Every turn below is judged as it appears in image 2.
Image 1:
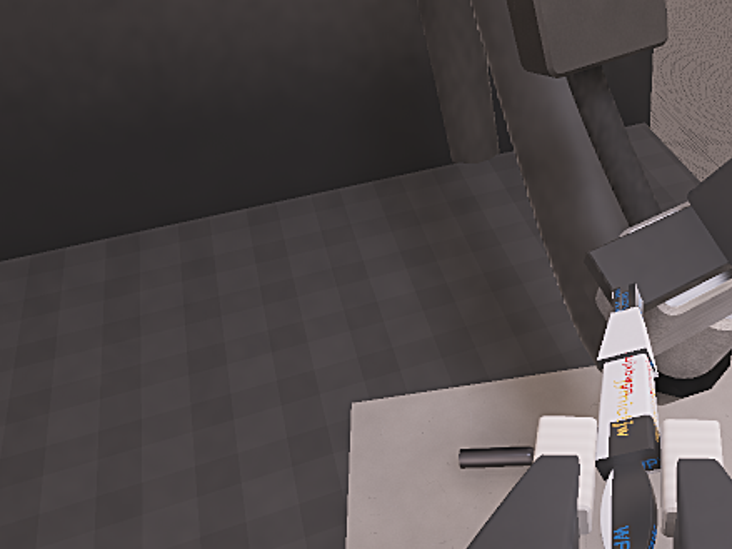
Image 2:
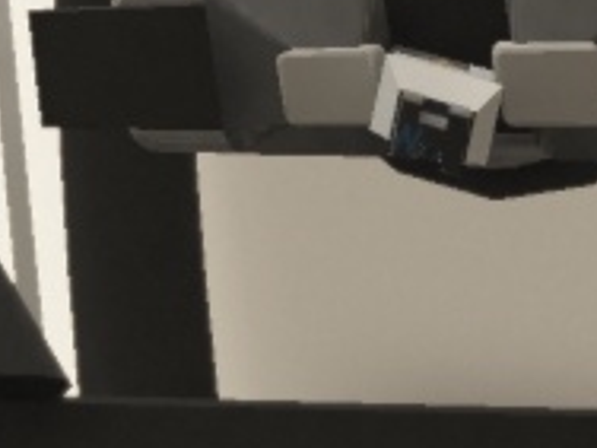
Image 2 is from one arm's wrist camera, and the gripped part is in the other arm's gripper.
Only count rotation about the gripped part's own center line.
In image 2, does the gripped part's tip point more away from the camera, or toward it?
toward

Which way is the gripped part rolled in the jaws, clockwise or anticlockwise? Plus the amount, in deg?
19 degrees clockwise

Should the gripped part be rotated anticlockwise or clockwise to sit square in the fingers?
anticlockwise
